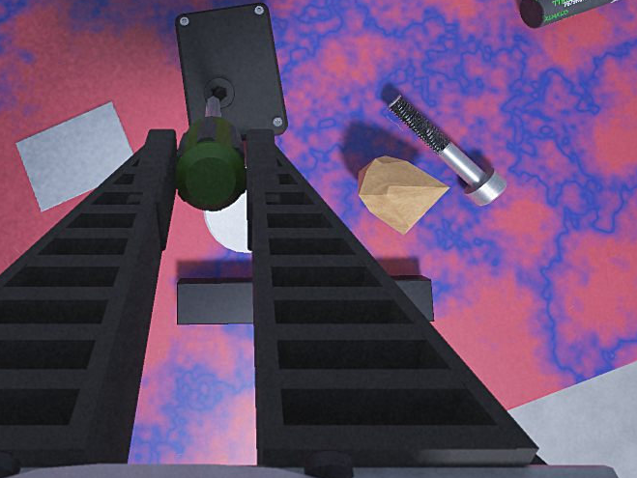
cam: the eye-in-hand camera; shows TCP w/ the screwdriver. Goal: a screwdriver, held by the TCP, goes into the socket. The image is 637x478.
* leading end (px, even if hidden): [213, 102]
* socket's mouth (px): [219, 92]
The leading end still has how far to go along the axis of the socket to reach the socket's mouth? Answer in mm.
Unclear from nearly end-on: probably 0 to 14 mm. A look from the side would settle it.
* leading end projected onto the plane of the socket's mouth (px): [213, 102]
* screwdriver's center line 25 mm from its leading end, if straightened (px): [209, 91]
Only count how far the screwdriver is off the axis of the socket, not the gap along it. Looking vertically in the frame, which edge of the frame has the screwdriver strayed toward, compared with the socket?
The bottom edge
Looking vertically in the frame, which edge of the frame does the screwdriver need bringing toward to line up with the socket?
The top edge
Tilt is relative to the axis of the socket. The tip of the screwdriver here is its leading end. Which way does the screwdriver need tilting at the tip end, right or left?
Right
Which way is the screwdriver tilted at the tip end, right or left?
Left
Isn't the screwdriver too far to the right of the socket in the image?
No
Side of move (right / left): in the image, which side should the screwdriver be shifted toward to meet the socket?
Right
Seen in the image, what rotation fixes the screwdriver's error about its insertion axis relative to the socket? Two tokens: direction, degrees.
anticlockwise 8.7
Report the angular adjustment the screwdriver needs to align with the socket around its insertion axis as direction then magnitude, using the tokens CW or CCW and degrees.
CCW 8.7
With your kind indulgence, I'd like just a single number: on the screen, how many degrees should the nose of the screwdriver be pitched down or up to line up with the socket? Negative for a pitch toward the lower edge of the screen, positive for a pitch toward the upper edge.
-20.5°
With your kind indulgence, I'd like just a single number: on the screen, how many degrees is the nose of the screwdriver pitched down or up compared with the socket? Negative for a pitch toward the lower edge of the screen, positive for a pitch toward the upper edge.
+20.5°
